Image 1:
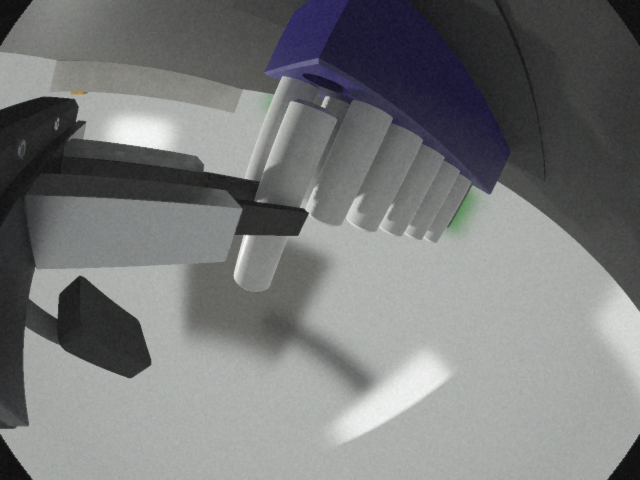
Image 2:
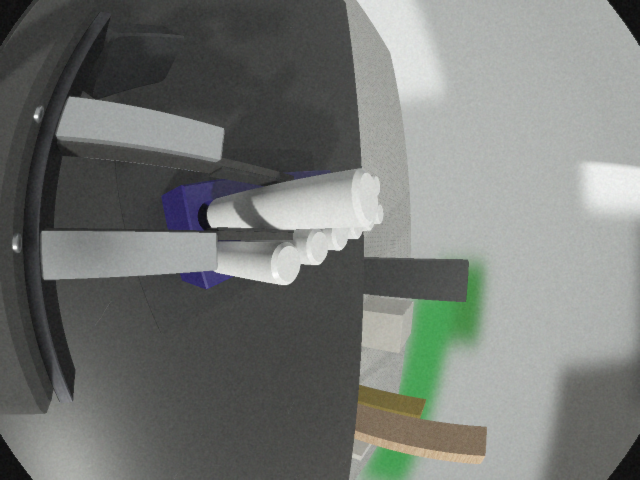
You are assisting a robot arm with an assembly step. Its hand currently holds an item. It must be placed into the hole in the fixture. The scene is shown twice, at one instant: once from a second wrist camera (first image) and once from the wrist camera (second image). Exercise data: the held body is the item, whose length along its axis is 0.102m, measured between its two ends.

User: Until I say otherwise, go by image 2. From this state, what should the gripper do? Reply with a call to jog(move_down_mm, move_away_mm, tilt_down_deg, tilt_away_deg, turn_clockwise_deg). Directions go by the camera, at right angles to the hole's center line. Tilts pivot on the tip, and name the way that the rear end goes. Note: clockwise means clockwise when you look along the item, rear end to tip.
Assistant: jog(0.0, 0.1, 0, 0, 0)
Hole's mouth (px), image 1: (326, 83)
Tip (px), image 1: (315, 106)
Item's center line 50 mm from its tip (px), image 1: (277, 202)
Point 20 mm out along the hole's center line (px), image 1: (308, 122)
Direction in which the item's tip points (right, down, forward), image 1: [0.39, -0.83, -0.41]
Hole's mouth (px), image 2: (211, 216)
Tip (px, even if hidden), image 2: (220, 215)
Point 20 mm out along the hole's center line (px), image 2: (227, 214)
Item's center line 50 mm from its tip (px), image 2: (272, 207)
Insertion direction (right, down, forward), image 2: [-0.83, 0.00, 0.56]
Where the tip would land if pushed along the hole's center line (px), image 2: (211, 216)
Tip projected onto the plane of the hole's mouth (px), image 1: (325, 83)
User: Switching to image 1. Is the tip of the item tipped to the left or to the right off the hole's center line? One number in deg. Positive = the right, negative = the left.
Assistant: 0.2
